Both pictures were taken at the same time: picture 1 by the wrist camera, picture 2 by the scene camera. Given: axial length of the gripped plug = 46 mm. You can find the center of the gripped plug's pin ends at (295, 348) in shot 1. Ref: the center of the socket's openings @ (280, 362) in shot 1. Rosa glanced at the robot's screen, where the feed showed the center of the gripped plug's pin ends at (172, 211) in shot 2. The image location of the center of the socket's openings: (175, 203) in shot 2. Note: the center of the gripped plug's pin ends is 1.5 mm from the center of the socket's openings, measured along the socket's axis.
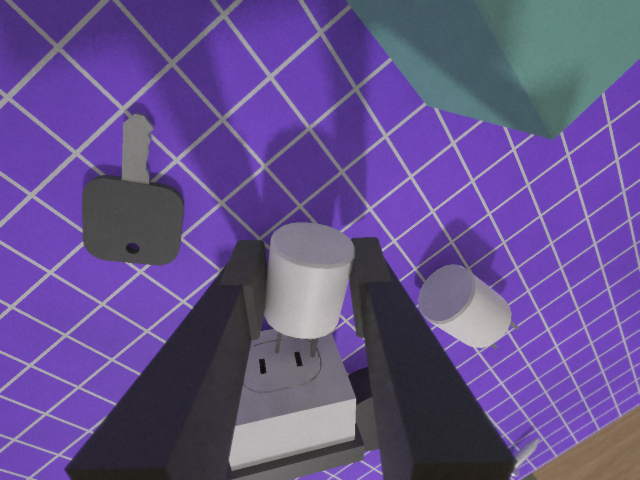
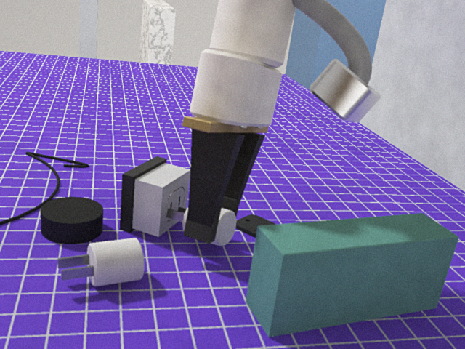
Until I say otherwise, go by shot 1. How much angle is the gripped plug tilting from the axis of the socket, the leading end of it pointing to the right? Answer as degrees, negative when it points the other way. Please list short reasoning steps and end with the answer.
Leading end at (295, 348)
30 mm back along its center line: (306, 284)
If it were straight, that would be at (289, 281)
The difference has a component of 16.4 px to the right
At about 3.12 px/mm, that's 16.4 / 3.12 = 5.3 mm
Its back end leans asin(5.3 / 30) = 10° that way, so its leading end points to the left
So: -10
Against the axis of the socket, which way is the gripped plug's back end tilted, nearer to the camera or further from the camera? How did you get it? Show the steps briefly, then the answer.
Leading end at (295, 348)
30 mm back along its center line: (306, 284)
If it were straight, that would be at (289, 281)
The difference has a component of 3.8 px nearer to the camera
At about 1.83 px/mm, that's 3.8 / 1.83 = 2.1 mm
Its back end leans asin(2.1 / 30) = 4° that way, so its leading end points further from the camera
So: Nearer
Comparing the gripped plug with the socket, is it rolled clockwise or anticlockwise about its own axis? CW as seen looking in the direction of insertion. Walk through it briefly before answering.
Across its leading end, its midline runs from (275, 346) to (314, 351)
Matched to the socket, that would run from (275, 350) to (313, 347)
So it's rolled about 13° clockwise
So: Clockwise
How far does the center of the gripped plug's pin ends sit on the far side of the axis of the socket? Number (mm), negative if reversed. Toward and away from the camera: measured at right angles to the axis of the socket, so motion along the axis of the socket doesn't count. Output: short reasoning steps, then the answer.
Shot 1: leading end at (295, 348), socket at (280, 362)
Shot 2: leading end at (172, 211), socket at (175, 203)
Let g be the gap along the axis, d the offset away from shot 1's camera, and s the offset to the right in shot 1
s ≈ 5.6 mm
In shot 1 it looks 3.8 mm out along the axis: 0.68 g + 0.74 d - 0.02 s = 3.8
In shot 2 it looks 5.8 mm across the axis (down is positive): 0.92 d + 0.39 s = 5.8
Solving: g = 1.5 mm, d = 3.9 mm
So: 3.9
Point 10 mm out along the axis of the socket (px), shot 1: (278, 341)
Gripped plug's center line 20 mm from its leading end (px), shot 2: (195, 218)
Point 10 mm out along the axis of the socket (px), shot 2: (187, 207)
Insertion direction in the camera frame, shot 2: [-0.92, -0.24, 0.32]
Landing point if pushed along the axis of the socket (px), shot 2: (170, 211)
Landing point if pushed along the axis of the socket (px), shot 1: (295, 351)
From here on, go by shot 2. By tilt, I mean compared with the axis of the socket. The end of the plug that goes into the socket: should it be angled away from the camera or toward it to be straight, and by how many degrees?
Toward the camera, 11°
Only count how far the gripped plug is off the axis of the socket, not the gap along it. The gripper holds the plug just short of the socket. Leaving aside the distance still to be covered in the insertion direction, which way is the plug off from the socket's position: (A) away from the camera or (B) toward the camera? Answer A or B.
B
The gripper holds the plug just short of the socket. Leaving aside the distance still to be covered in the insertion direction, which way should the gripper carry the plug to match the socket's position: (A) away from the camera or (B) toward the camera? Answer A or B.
A
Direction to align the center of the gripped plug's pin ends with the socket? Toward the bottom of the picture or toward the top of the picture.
Up
